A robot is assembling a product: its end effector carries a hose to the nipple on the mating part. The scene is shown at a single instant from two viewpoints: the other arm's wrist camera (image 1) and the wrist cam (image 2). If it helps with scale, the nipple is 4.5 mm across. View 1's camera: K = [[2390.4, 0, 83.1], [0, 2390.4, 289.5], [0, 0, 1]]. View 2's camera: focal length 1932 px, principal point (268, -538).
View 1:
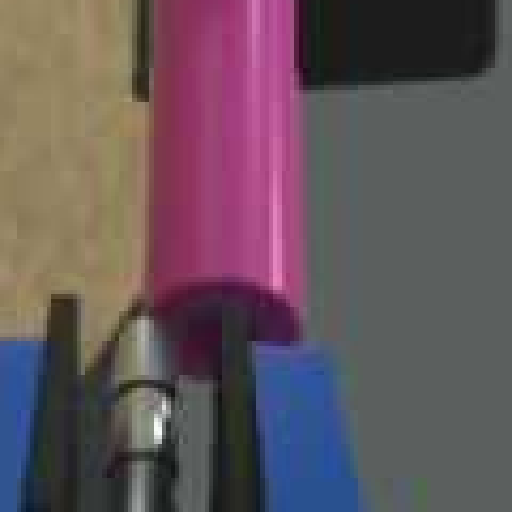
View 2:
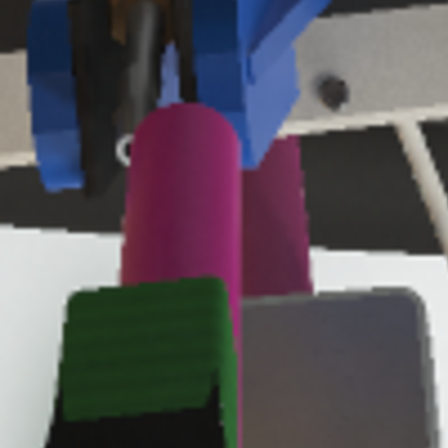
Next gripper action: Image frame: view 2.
Move the hose 0.005 m left and 0.001 m away from the camera. Then slide it straight on.
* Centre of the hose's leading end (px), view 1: (221, 334)
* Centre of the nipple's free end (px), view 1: (147, 336)
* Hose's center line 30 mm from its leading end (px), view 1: (222, 24)
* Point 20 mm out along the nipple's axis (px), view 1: (154, 121)
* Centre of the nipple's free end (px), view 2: (135, 150)
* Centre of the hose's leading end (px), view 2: (184, 147)
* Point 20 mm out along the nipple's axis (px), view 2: (123, 293)
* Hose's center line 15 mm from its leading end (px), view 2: (180, 252)
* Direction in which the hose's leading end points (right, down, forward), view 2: [-0.02, -0.27, 0.96]
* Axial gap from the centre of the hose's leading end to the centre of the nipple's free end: 0.000 m
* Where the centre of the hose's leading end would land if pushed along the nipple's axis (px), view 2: (184, 146)
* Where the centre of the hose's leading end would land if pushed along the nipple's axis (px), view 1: (221, 336)
